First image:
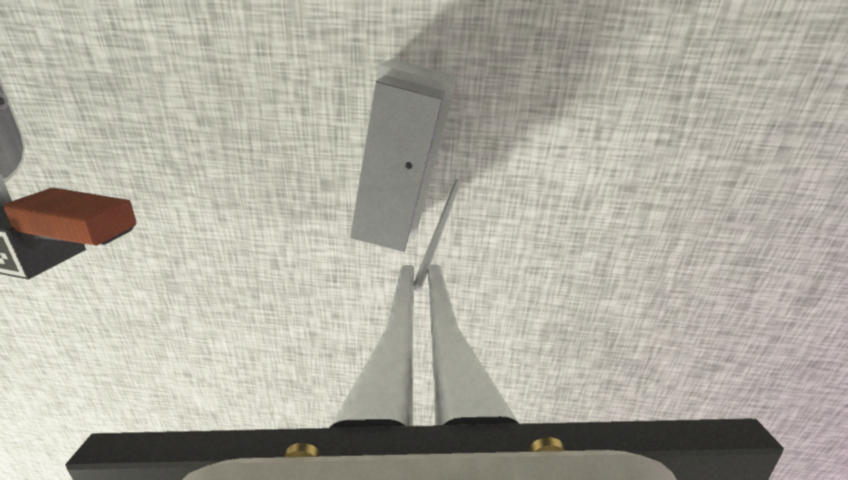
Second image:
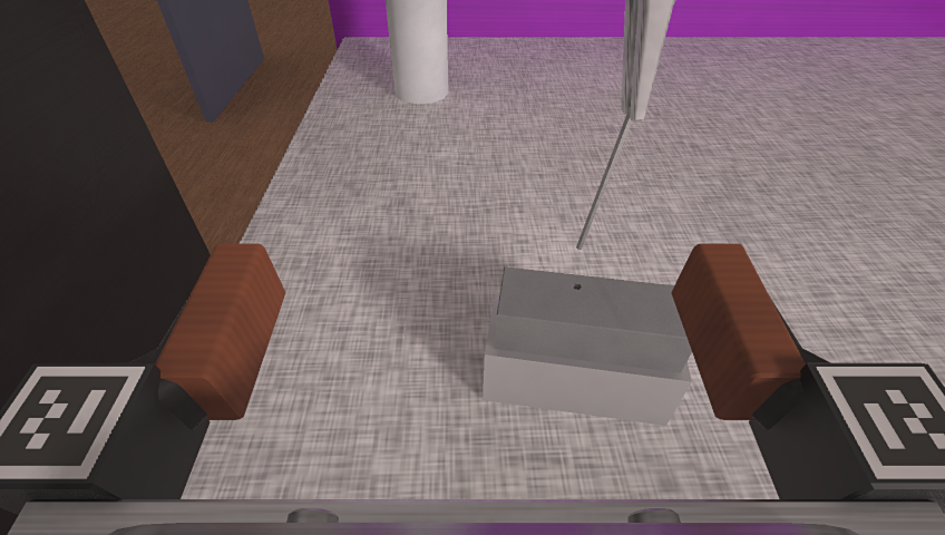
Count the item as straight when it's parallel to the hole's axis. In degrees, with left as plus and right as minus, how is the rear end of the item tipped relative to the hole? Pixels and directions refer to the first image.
+7°
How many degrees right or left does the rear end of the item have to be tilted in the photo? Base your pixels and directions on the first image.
7° right.
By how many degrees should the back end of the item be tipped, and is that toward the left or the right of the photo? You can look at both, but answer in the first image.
7°, toward the right.
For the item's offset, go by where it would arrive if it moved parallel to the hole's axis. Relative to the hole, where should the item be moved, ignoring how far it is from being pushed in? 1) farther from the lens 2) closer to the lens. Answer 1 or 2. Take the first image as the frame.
2
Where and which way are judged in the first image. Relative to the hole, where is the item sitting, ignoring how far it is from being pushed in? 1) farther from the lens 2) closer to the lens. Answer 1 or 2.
1
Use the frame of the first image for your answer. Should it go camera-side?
Yes.
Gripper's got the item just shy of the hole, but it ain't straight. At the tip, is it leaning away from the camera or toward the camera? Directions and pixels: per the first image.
Toward
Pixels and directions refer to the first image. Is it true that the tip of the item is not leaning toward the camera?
No
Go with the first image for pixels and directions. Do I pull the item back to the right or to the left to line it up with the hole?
left
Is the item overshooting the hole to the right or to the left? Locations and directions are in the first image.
right
